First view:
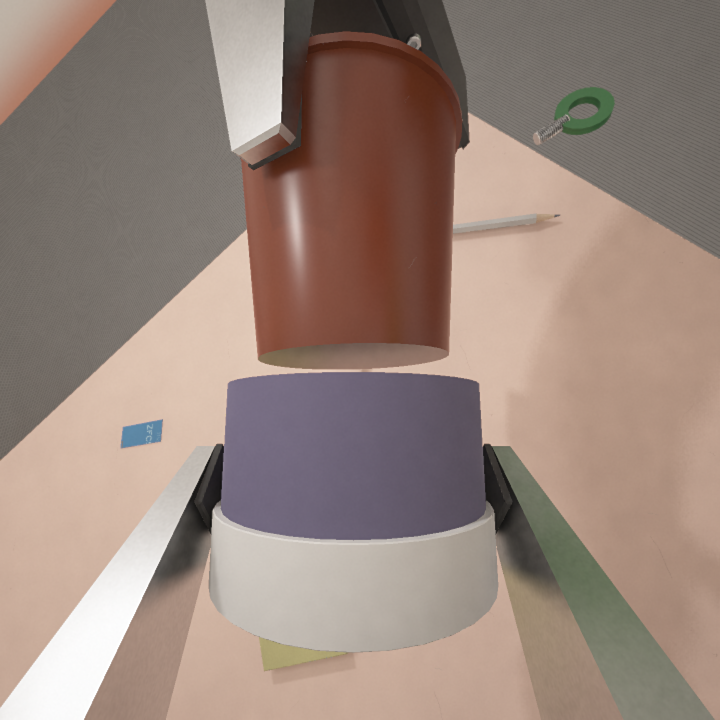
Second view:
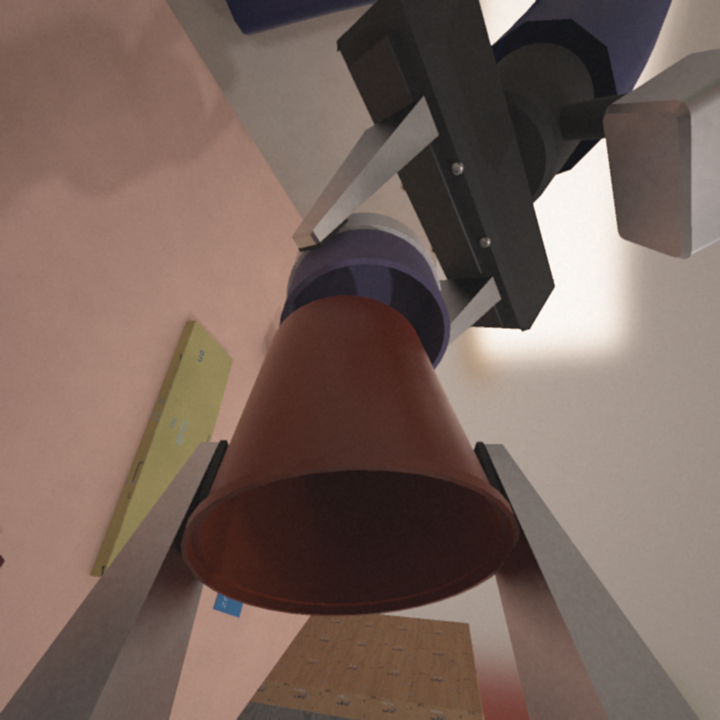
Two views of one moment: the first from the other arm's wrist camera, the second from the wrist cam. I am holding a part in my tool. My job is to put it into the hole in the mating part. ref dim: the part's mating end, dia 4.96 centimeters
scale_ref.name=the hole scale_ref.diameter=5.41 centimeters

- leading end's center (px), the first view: [353, 359]
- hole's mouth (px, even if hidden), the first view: [353, 387]
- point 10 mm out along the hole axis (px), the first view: [353, 347]
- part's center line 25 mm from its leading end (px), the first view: [351, 269]
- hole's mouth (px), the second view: [364, 339]
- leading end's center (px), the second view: [345, 363]
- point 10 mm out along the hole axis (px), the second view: [364, 357]
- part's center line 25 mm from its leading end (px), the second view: [347, 419]
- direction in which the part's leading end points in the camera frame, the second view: [-0.04, -0.63, 0.78]
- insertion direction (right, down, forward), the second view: [0.01, -0.63, 0.78]
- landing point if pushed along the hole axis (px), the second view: [346, 348]
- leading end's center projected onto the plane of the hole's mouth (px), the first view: [353, 390]
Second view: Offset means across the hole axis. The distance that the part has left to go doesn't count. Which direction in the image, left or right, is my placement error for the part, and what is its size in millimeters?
Left, 6.1 mm
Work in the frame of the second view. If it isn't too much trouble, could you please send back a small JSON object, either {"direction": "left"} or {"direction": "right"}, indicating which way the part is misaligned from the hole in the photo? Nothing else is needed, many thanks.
{"direction": "left"}
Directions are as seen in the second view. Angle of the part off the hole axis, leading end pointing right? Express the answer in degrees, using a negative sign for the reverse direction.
-3
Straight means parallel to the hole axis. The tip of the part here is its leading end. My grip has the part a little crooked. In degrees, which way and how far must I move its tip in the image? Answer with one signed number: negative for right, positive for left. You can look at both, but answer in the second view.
-3°
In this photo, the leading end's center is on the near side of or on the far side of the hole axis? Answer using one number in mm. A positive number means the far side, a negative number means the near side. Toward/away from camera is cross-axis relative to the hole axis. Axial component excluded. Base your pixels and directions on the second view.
3.7
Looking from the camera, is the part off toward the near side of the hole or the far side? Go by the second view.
Far side
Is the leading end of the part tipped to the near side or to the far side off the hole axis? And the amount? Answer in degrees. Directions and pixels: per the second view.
0 degrees
